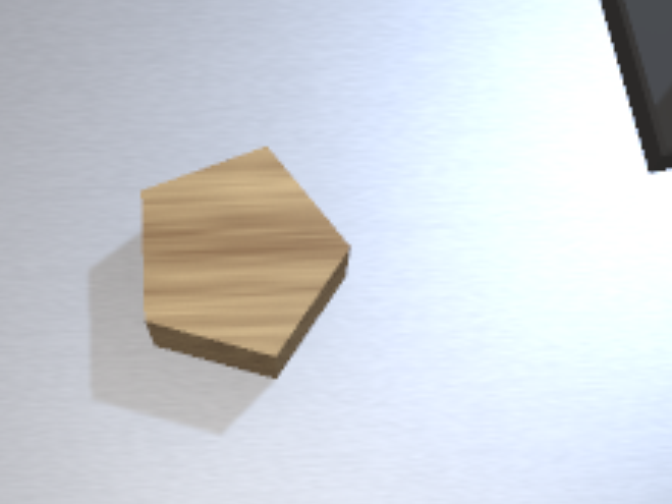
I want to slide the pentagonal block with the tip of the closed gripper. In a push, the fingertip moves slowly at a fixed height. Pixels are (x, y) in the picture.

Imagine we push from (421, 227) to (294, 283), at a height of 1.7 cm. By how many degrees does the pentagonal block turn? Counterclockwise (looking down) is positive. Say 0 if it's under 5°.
-23
